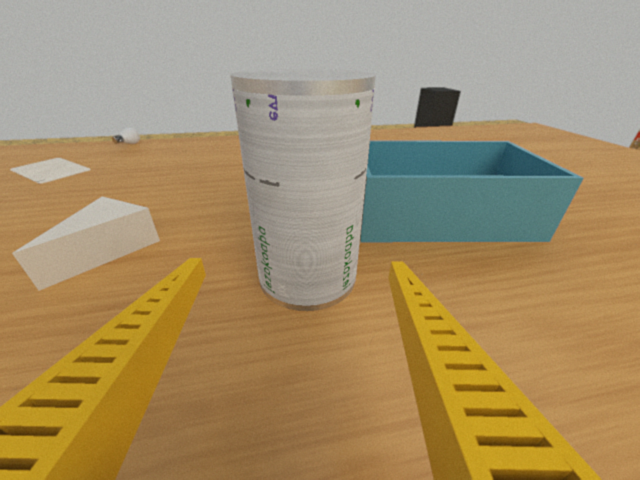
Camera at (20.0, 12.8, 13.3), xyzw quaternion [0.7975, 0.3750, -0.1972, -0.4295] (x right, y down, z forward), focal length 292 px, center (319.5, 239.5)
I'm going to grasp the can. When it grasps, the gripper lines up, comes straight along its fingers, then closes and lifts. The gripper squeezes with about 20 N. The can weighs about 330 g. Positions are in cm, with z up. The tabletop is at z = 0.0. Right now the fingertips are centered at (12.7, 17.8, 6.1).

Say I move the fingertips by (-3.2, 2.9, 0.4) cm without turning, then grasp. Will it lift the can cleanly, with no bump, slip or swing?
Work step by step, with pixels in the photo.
Open fingertips: (234, 207) and (377, 209)
Their height above the table: 6.5 cm
Way in: clear.
The fingers overlap it by 0.8 cm from their tips.
They meet a corner or a slope.
That's too steep for friction to hold.
Answer: No.
